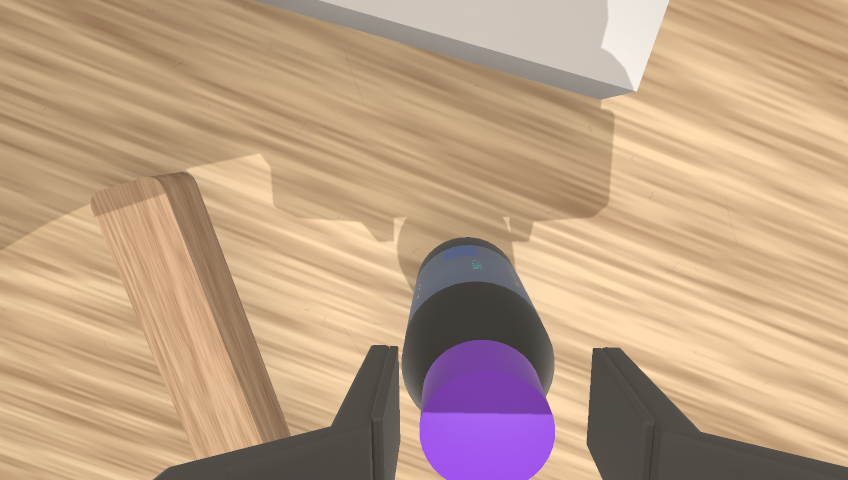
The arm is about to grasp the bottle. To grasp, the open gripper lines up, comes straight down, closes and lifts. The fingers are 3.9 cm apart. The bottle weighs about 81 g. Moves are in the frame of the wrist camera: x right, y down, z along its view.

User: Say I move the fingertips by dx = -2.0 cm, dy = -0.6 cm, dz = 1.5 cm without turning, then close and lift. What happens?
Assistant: A finger hits the bottle on the way in.

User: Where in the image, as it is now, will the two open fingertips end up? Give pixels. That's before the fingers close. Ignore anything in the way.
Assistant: (317, 348) and (480, 349)
